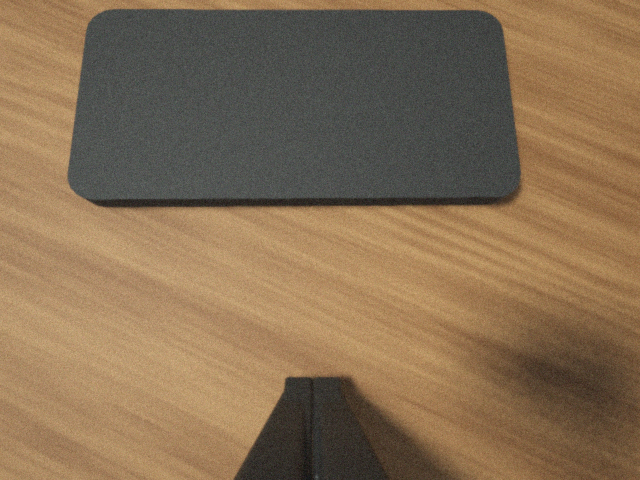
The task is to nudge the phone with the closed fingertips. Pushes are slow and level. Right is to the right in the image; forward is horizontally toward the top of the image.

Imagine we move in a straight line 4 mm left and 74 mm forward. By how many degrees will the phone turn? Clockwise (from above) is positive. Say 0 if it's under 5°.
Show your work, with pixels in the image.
The push goes from (313, 389) to (302, 148).
In the image, it goes mostly up.
The center of mass is at (297, 105).
The push's line passes through the center of mass.
Pushing up, through the center of mass, slides it with almost no turn.
Answer: 0
